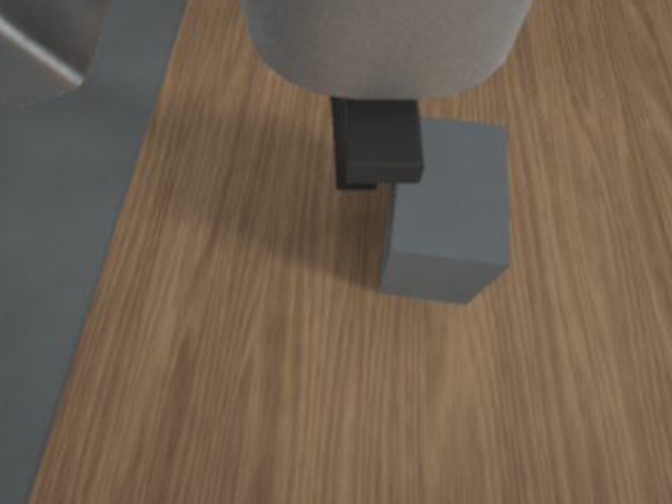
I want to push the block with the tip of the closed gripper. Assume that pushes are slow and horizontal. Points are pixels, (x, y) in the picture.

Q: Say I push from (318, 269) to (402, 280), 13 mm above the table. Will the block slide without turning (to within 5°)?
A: No
